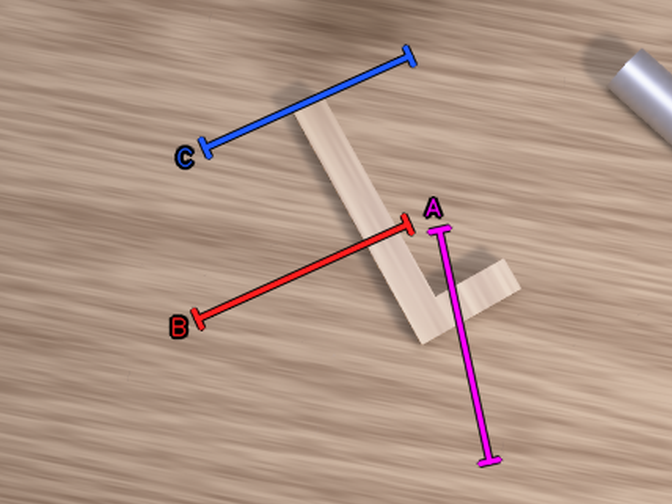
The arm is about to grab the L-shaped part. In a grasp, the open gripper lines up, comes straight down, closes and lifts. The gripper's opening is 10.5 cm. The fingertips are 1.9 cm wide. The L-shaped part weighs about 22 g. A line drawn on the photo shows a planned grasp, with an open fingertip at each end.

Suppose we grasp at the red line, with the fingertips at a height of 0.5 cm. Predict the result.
It's held firmly, and lifts cleanly.
